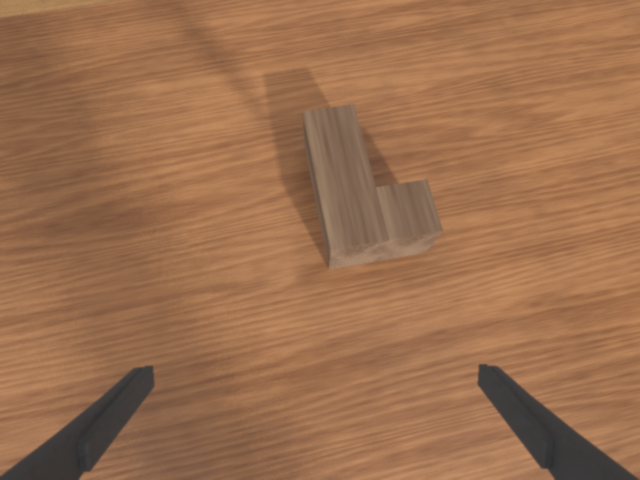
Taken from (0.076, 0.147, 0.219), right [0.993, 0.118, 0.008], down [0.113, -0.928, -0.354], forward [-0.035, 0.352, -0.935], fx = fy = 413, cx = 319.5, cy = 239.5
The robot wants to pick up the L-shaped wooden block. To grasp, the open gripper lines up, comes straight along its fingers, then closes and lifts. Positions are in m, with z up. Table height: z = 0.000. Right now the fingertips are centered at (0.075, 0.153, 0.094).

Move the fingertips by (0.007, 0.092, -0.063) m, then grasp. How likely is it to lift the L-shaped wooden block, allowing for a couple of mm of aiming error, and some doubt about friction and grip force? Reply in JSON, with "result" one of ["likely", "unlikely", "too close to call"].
{"result": "likely"}
